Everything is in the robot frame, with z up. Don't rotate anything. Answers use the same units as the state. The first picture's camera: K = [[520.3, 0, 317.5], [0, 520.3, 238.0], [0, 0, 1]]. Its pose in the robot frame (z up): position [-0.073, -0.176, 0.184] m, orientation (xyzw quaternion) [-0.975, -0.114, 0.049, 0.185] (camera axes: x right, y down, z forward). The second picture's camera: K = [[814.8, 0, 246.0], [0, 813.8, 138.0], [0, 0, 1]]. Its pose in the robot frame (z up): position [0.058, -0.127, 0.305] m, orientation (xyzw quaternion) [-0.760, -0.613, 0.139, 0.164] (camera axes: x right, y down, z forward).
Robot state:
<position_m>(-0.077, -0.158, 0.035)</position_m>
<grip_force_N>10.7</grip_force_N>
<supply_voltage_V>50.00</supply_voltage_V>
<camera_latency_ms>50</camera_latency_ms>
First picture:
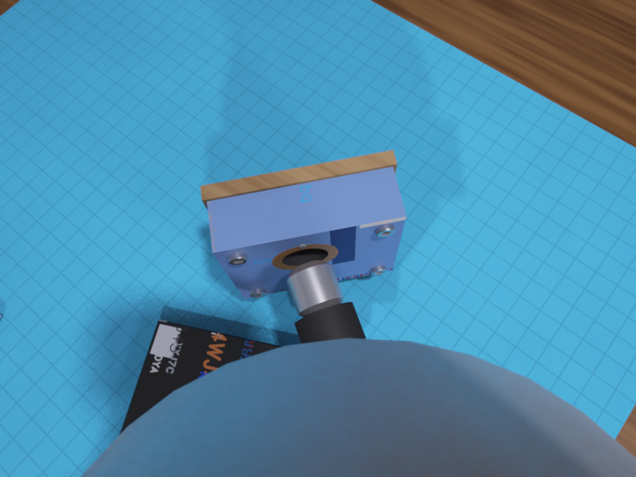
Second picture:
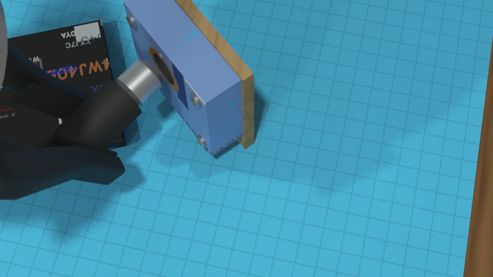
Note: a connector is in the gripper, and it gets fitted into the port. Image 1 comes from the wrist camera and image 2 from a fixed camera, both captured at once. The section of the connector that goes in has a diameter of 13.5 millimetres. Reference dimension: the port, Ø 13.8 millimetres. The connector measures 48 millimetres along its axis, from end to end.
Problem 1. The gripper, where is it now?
(-0.077, -0.158, 0.035)
